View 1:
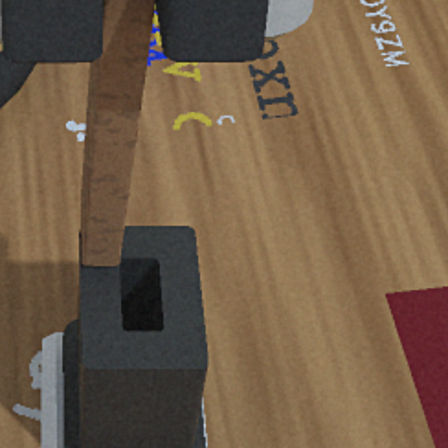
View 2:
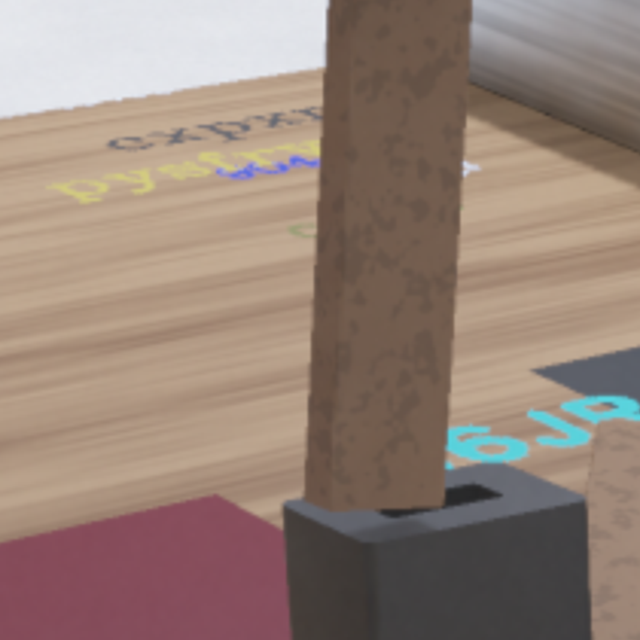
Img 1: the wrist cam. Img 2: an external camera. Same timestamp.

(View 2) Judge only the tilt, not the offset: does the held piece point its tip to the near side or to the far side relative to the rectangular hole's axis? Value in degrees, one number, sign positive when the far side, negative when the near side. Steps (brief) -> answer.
If it were straight, the held piece would be seen about 74° from end-on
It's seen about 79° from end-on
Its back end leans 79 - 74 = 5° to the far side, so its tip points to the near side
Final answer: -5
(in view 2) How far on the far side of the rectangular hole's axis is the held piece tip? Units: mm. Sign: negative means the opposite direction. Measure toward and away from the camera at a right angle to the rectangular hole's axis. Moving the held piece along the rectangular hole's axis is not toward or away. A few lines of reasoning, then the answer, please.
View 2: tip at (373, 503), rectangular hole at (434, 500)
View 1: tip at (99, 228), rectangular hole at (141, 293)
Let g be the gap along the axis, d the offset away from view 2's camera, and s the offset to the right in view 2
s ≈ -4.3 mm
In view 2 it looks 0.0 mm out along the axis: 0.96 g + 0.27 d = 0.0
In view 1 it looks -5.4 mm across the axis (right is positive): 0.93 d - 0.36 s = -5.4
Solving: g = 2.1 mm, d = -7.5 mm
Final answer: -7.5
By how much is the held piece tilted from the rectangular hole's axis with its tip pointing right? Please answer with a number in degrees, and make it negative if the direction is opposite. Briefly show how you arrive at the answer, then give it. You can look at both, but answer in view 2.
Tip at (373, 503)
30 mm back along its center line: (396, 74)
If it were straight, that would be at (349, 78)
The difference has a component of 47.2 px right
At about 14.62 px/mm, that's 47.2 / 14.62 = 3.2 mm
Its back end leans asin(3.2 / 30) = 6° that way, so its tip points left
Final answer: -6
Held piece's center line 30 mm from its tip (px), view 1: (114, 80)
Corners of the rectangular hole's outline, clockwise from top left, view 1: (118, 258), (158, 257), (164, 331), (122, 331)
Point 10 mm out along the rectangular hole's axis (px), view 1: (145, 242)
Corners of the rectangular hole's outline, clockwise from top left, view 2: (361, 505), (475, 482), (507, 496), (392, 519)
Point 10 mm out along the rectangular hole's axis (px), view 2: (427, 367)
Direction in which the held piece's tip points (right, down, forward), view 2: [-0.08, 0.96, 0.28]
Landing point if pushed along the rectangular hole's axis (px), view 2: (375, 532)
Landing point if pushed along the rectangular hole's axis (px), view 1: (99, 239)
